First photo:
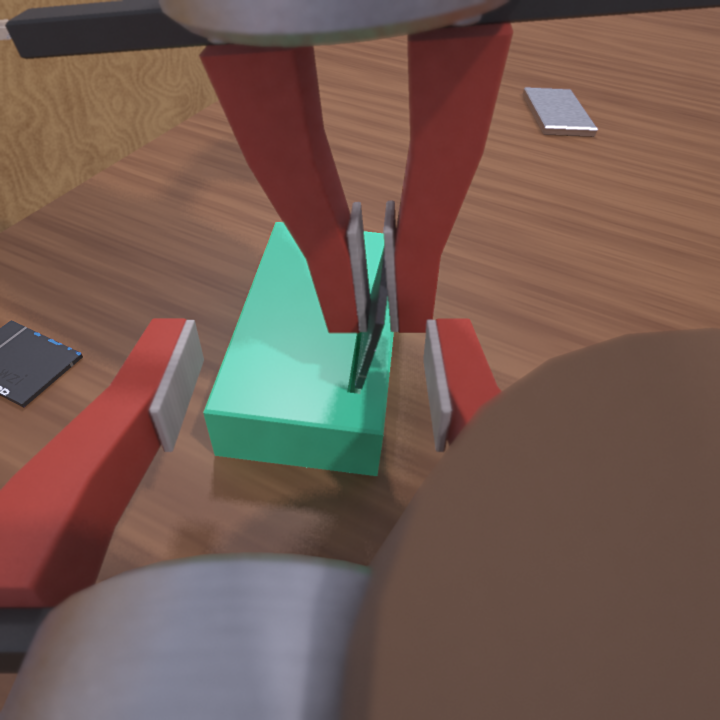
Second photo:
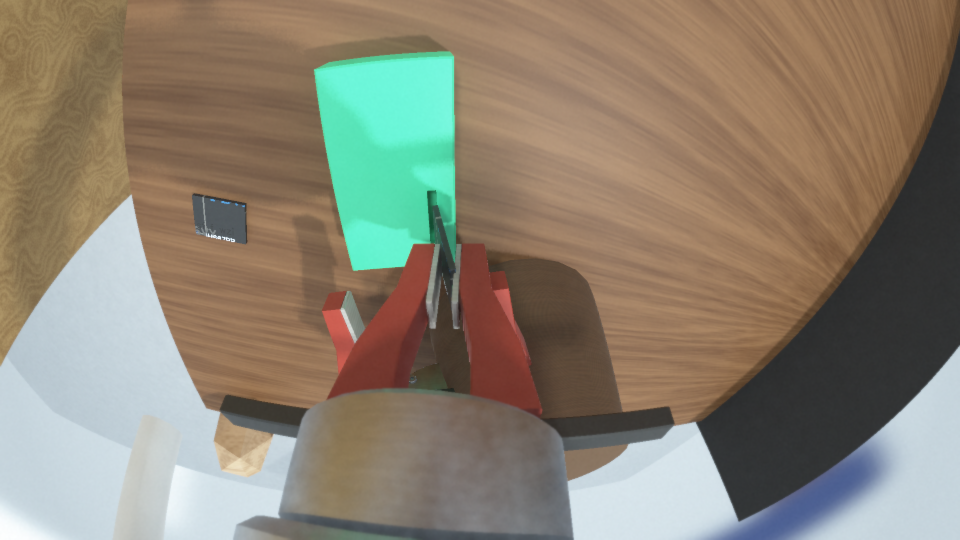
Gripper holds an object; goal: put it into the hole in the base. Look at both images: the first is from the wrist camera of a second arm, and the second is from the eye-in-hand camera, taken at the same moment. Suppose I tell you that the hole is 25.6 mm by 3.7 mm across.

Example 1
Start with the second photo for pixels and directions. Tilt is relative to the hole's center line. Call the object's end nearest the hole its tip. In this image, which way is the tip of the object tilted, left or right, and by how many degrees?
Left, 7 degrees

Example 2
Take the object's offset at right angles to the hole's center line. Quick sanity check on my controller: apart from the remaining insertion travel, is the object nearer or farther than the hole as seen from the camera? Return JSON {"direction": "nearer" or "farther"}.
{"direction": "farther"}

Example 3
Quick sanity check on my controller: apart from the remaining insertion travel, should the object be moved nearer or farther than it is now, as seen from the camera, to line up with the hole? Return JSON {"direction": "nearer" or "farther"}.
{"direction": "nearer"}

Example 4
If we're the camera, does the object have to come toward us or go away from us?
toward us

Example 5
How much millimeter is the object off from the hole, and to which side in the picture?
1.1 mm to the right

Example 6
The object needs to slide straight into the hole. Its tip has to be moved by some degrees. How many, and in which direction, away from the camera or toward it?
11 degrees, away from the camera.

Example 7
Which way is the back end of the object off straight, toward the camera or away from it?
Away from the camera, by 11°.

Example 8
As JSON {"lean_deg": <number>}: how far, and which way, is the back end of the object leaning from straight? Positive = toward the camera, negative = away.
{"lean_deg": -11}
